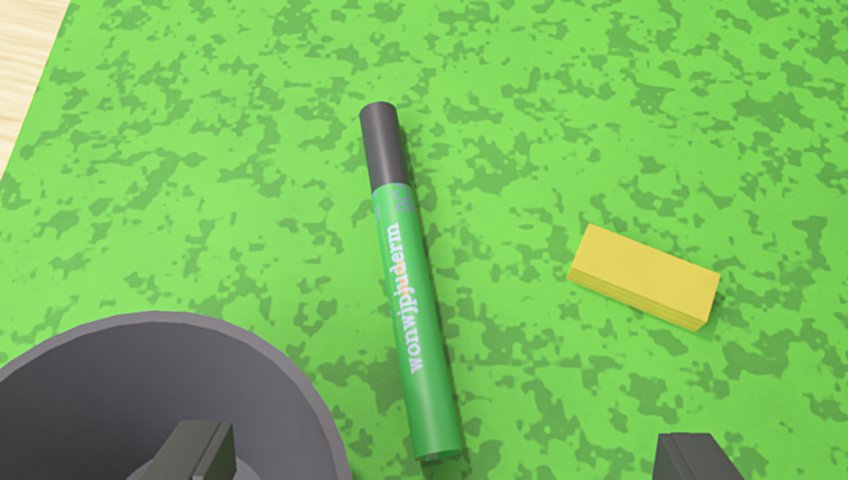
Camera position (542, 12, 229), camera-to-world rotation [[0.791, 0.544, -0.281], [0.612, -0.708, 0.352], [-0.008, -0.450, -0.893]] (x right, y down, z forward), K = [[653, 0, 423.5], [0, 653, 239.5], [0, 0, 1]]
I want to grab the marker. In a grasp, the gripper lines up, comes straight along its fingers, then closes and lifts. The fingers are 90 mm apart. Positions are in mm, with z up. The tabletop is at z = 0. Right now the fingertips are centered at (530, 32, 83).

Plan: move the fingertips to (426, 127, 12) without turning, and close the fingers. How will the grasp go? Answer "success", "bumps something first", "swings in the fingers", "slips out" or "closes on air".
success

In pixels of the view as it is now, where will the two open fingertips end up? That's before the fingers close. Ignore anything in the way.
(267, 123) and (487, 127)

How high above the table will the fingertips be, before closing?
12 mm
